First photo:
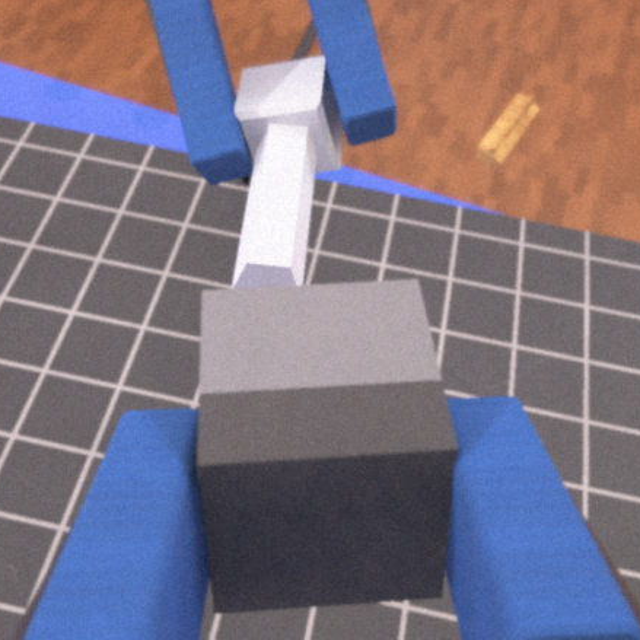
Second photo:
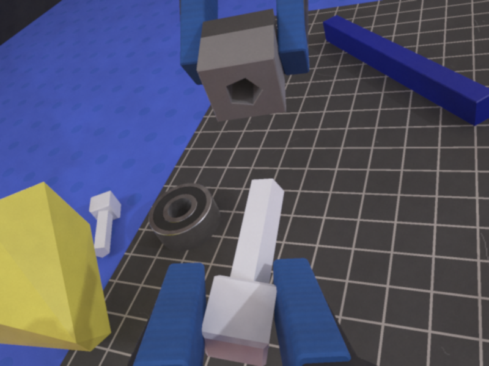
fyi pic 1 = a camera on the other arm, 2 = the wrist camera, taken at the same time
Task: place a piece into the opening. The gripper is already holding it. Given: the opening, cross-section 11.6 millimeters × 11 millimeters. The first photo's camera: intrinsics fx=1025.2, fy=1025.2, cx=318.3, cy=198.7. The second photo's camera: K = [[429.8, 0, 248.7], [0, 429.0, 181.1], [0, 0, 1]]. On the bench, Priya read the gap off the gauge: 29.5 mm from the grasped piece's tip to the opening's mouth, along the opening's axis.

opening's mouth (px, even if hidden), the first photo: (311, 358)
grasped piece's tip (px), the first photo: (266, 285)
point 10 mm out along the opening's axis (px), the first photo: (306, 303)
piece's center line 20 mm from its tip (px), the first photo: (279, 198)
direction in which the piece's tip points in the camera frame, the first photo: [-0.07, 0.65, -0.75]
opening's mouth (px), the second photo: (243, 92)
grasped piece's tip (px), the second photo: (266, 188)
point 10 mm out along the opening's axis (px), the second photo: (242, 115)
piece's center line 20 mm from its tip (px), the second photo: (255, 244)
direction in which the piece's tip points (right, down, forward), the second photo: [0.18, -0.77, 0.62]
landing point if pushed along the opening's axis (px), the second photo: (265, 118)
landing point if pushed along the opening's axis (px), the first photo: (274, 436)

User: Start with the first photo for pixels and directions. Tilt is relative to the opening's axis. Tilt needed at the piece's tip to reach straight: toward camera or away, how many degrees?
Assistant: Toward, 5°

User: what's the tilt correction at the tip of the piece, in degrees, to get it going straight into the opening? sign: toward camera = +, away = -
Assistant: +5°

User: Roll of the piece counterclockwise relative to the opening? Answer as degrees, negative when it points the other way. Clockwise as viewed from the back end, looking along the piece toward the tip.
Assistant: -13

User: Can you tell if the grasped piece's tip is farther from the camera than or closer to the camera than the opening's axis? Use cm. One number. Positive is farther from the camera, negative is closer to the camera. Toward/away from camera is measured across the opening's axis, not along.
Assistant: 1.30
